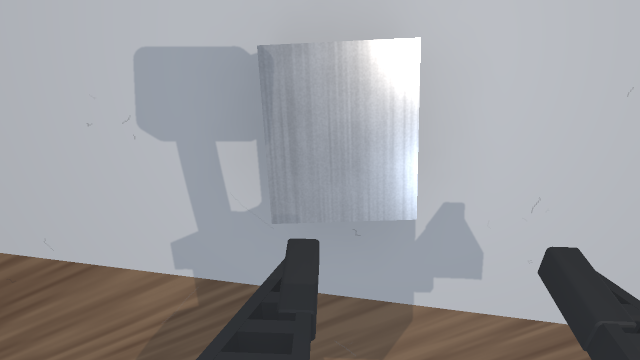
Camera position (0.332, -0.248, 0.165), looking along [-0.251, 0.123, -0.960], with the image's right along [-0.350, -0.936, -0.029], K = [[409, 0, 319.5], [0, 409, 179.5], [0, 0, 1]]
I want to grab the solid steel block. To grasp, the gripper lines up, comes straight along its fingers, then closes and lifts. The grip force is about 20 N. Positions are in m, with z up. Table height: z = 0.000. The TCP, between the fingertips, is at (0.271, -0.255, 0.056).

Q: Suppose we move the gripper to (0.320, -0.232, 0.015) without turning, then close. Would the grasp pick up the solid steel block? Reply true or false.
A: false

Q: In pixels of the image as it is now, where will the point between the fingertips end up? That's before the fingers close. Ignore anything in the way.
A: (302, 110)

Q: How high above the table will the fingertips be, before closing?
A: 0.015 m

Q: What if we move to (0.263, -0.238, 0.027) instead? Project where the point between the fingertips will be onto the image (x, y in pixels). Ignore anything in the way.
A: (372, 252)

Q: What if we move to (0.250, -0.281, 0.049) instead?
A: (522, 280)
